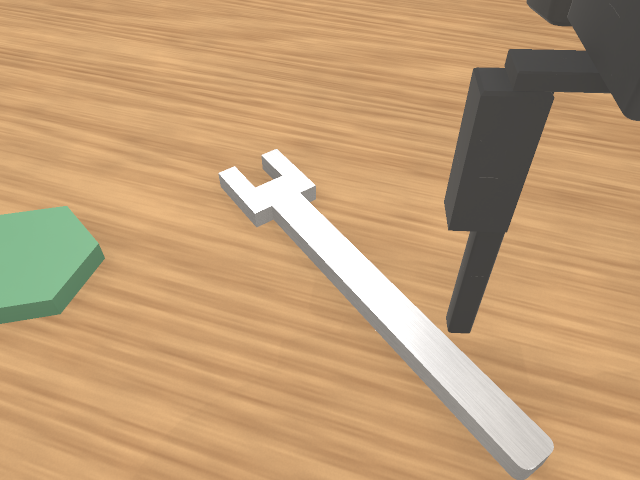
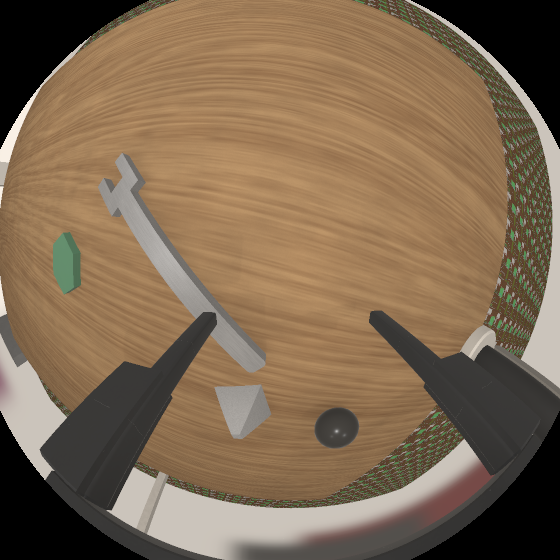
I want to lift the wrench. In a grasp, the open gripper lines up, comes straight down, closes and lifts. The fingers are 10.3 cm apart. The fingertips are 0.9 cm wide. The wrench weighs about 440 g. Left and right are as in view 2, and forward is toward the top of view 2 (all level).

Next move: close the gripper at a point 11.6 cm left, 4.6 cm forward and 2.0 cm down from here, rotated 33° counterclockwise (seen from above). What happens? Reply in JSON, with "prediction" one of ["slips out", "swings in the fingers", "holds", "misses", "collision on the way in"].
{"prediction": "holds"}
